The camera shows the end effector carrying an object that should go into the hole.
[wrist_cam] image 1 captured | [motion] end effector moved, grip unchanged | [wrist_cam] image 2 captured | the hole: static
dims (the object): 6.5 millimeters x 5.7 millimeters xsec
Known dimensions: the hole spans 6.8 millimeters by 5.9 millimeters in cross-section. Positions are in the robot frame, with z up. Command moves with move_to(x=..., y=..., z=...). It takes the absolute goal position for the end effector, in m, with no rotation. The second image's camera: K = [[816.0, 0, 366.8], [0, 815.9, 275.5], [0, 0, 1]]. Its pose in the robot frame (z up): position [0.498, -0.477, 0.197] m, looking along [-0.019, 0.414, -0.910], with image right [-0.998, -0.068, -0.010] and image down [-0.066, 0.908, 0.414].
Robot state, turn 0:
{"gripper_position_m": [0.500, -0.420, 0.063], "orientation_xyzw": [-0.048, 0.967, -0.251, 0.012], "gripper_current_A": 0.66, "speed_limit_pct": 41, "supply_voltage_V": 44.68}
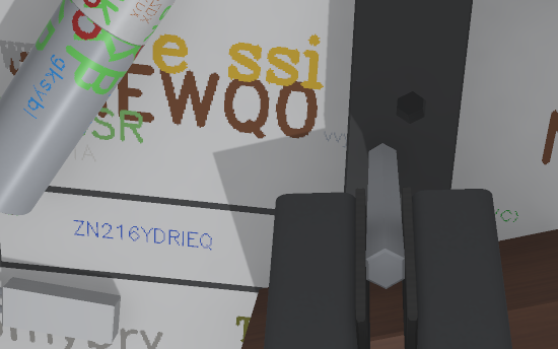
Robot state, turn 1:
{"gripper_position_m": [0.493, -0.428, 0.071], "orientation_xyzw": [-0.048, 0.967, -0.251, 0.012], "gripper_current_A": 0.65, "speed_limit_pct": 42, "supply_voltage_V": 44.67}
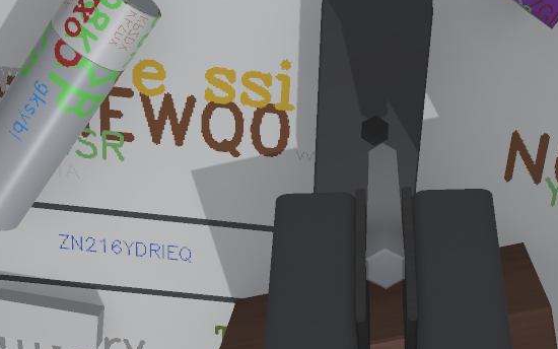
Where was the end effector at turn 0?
[0.500, -0.420, 0.063]
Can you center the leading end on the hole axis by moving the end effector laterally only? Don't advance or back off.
move_to(x=0.495, y=-0.431, z=0.071)
